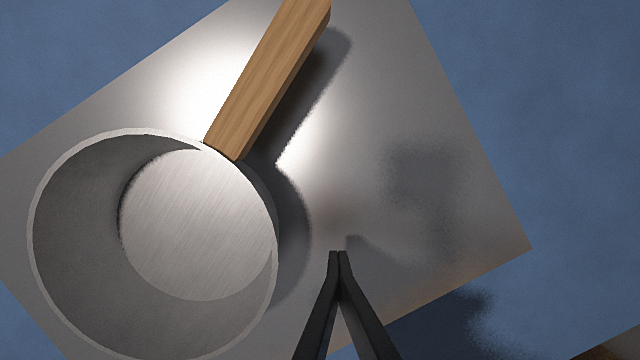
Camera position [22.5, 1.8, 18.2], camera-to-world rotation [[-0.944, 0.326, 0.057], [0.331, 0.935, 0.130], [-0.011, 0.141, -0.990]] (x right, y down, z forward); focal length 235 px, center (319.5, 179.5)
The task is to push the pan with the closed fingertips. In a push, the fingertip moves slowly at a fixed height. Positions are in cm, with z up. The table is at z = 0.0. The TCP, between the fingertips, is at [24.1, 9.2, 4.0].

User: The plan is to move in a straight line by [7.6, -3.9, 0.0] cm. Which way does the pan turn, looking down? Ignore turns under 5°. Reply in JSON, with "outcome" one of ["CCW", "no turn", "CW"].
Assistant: {"outcome": "no turn"}

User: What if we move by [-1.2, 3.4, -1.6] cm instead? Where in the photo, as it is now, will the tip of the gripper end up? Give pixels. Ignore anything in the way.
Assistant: [366, 291]

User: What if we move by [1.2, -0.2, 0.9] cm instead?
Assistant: [318, 274]
